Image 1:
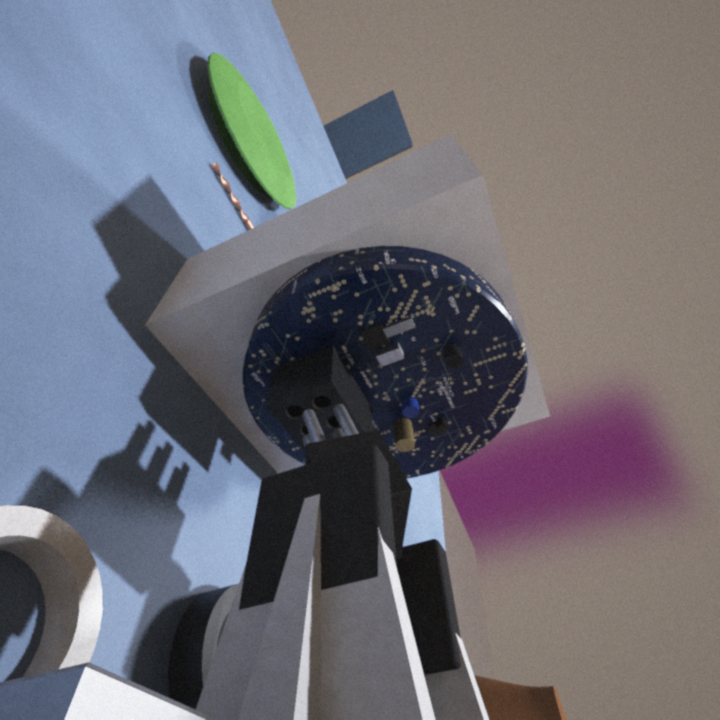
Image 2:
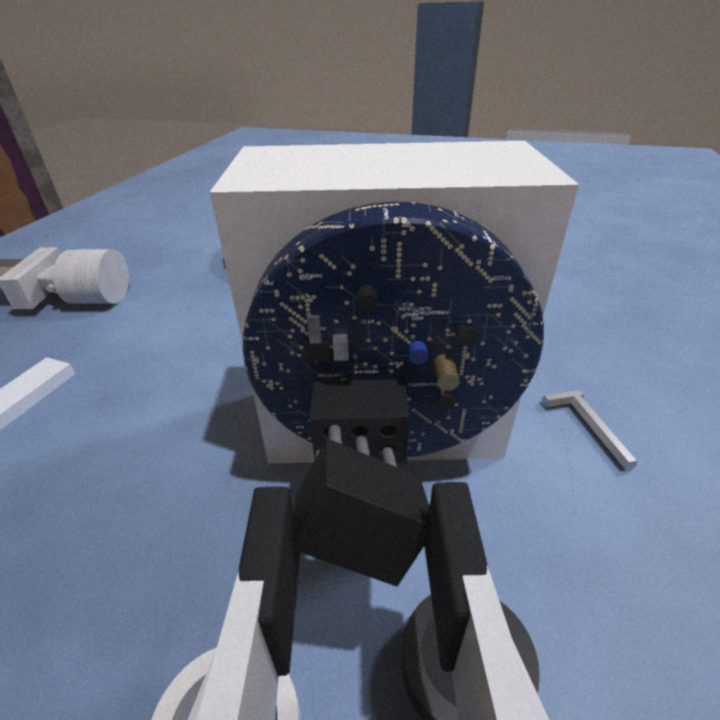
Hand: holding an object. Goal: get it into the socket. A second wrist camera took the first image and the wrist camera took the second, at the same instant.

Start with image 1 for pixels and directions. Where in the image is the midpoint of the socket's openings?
(322, 426)
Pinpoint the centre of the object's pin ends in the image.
(323, 435)
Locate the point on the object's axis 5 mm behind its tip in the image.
(328, 448)
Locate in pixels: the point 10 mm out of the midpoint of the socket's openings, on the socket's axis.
(320, 455)
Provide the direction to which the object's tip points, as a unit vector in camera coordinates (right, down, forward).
[-0.34, -0.51, 0.79]
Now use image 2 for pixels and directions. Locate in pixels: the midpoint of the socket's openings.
(360, 442)
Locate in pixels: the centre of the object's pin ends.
(354, 453)
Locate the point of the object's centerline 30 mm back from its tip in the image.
(362, 526)
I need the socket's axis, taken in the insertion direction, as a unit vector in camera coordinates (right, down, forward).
[-0.01, -0.62, 0.79]
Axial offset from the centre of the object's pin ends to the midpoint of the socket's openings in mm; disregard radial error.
5 mm
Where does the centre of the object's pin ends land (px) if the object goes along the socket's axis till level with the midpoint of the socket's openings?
(354, 439)
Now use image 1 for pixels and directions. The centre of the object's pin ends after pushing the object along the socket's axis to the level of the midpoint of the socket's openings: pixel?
(324, 421)
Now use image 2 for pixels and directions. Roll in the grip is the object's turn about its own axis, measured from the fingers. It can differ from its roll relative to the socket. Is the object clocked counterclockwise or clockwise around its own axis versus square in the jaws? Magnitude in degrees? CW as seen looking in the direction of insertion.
Clockwise, 28°
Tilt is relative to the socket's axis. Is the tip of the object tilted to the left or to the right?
The tip is tilted to the left.
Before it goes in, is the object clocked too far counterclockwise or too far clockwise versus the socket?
clockwise
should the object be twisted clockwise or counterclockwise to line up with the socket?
counterclockwise
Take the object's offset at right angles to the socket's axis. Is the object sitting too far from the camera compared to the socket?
No
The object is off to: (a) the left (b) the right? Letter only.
a
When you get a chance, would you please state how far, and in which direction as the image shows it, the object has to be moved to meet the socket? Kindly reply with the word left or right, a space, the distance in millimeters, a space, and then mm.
right 2 mm
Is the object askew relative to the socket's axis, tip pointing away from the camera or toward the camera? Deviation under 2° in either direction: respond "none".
Away
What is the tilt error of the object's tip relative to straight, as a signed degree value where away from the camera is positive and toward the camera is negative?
+19°
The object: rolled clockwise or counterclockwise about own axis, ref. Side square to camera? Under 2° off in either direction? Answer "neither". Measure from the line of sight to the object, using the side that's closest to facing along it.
Clockwise
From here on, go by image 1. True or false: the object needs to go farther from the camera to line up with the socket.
True
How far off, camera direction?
2 mm too close to the camera.
